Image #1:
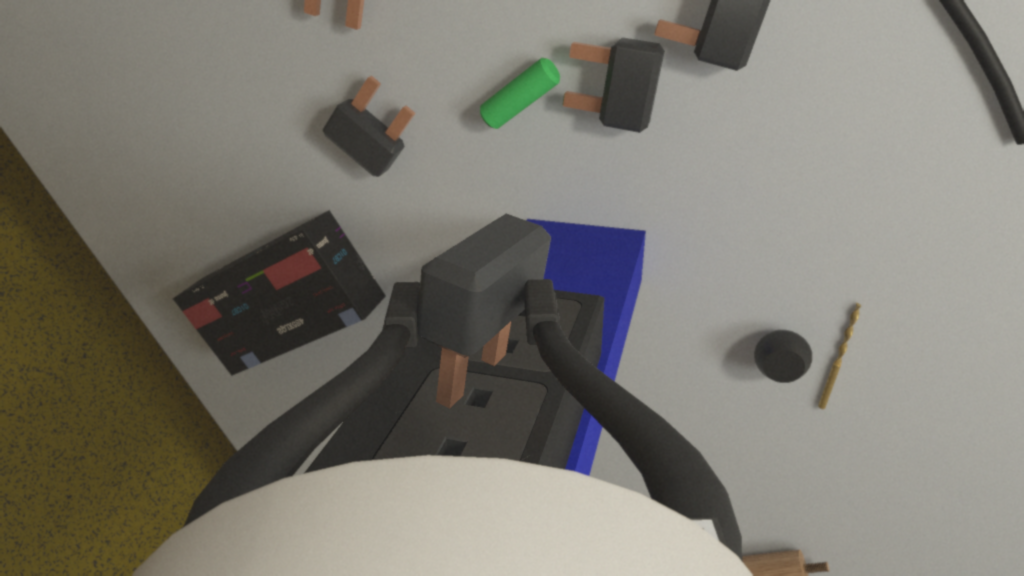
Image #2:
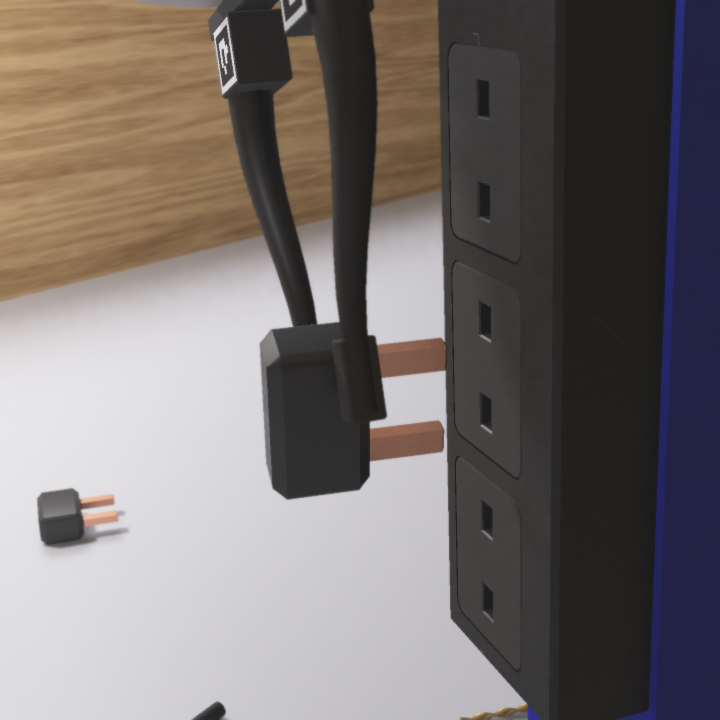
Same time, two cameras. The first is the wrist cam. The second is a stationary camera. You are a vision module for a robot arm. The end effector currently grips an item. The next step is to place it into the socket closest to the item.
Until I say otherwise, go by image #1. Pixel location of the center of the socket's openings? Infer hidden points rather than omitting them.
x=465, y=421

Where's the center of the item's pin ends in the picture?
x=472, y=378

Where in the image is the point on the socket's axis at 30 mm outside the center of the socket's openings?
x=460, y=323

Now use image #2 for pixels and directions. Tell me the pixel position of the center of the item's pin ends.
x=443, y=395

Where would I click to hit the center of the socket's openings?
x=485, y=367

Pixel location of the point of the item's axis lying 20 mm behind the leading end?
x=357, y=406

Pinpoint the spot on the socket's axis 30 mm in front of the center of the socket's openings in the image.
x=362, y=388

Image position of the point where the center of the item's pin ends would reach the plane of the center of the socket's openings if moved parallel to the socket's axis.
x=484, y=388

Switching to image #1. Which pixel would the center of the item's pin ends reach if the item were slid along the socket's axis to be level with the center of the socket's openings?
x=473, y=409

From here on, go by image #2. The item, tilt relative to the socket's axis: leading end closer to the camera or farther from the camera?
Closer

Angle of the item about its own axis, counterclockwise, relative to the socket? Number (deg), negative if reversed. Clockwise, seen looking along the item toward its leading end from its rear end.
-12

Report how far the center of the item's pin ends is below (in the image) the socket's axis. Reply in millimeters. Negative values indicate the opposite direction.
5

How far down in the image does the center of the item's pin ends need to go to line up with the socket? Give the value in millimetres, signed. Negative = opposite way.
-5

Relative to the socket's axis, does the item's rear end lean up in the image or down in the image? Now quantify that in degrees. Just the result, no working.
3° up

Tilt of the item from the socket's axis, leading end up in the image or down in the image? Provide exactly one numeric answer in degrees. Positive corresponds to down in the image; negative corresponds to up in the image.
3

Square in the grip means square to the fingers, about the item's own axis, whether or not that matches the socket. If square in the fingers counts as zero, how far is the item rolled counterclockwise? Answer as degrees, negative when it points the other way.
-30

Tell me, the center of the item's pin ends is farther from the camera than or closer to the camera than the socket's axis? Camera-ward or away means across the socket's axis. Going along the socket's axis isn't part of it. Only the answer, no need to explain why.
Farther

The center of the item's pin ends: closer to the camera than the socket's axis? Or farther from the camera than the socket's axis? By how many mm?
2 mm farther

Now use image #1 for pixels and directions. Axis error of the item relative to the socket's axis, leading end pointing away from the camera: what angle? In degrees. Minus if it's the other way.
3
